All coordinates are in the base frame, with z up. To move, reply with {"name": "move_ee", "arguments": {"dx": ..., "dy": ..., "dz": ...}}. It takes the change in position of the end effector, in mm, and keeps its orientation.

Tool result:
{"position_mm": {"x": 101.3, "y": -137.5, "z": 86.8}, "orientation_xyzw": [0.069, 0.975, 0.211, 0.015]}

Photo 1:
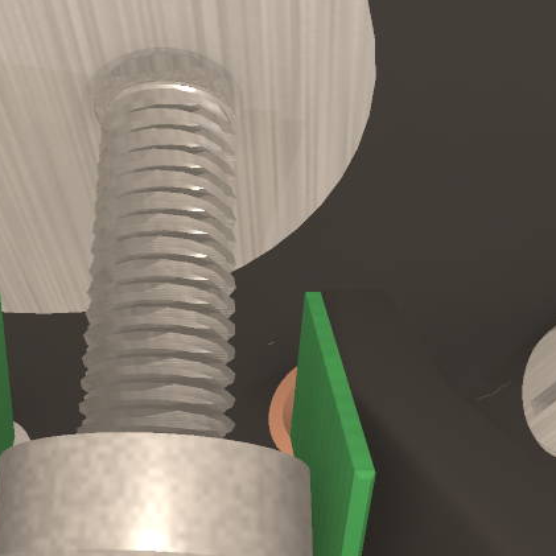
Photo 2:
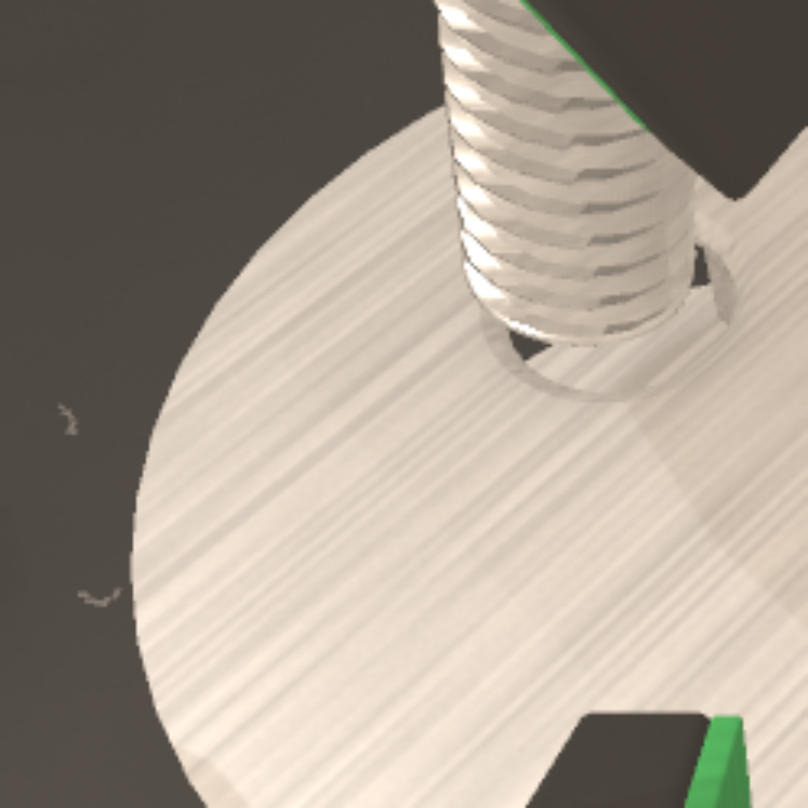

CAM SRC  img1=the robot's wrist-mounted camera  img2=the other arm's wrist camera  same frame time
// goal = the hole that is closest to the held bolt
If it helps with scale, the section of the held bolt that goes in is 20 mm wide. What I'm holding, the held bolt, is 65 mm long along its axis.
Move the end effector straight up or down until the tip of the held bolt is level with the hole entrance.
{"name": "move_ee", "arguments": {"dx": 0.0, "dy": 0.0, "dz": -3.9}}

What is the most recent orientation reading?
[0.069, 0.975, 0.211, 0.015]
